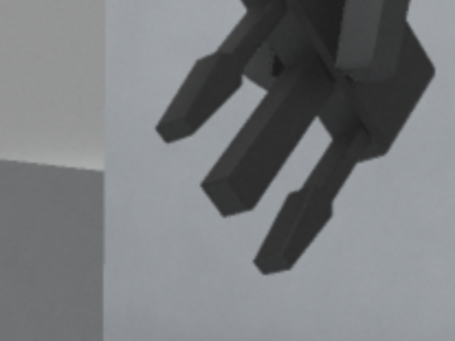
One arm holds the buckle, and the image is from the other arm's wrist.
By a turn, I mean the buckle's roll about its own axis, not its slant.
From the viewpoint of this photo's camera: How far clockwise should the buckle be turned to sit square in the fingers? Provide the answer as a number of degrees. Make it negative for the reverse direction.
13
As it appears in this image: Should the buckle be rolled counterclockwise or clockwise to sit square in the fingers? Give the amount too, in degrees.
clockwise, 13 degrees
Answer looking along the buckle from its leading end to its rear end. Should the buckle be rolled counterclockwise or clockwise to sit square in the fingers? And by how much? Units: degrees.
clockwise, 13 degrees
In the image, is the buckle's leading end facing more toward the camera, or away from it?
toward
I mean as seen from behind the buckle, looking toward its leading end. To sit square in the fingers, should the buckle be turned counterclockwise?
yes
